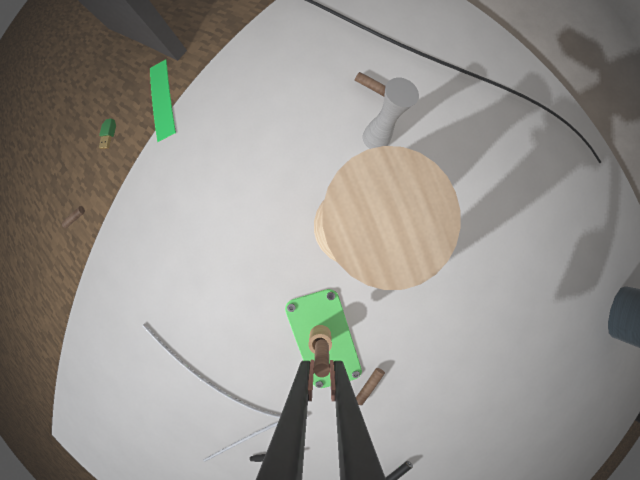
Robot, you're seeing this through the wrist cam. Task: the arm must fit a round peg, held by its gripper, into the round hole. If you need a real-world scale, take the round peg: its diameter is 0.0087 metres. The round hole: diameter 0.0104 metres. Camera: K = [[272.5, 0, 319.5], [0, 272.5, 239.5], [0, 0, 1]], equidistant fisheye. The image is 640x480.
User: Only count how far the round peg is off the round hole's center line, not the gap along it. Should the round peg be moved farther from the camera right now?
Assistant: Yes

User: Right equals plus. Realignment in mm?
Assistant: -1.2 mm

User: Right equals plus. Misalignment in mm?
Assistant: 1.2 mm
